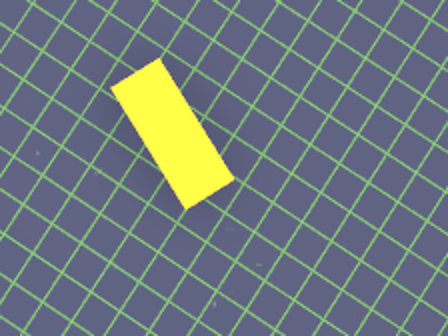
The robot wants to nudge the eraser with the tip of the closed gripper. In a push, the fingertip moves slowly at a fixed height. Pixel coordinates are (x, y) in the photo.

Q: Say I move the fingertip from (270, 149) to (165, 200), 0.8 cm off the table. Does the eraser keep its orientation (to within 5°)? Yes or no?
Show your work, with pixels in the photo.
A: In the photo, it goes mostly left.
The center of mass is at (171, 133).
The push's line passes below the center of mass.
Pushing left, below the center of mass, turns it clockwise.
Answer: No
